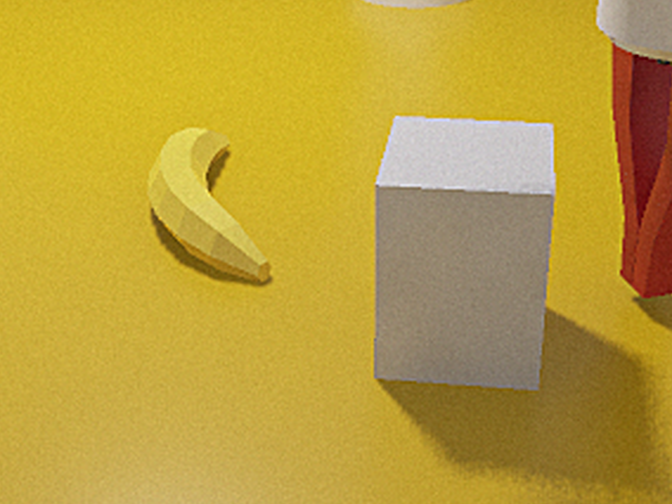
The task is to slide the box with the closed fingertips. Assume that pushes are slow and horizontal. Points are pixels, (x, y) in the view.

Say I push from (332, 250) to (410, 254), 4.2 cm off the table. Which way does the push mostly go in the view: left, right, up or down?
right

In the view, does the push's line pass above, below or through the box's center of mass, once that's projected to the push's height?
Below it

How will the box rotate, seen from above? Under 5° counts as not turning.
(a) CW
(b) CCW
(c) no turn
b
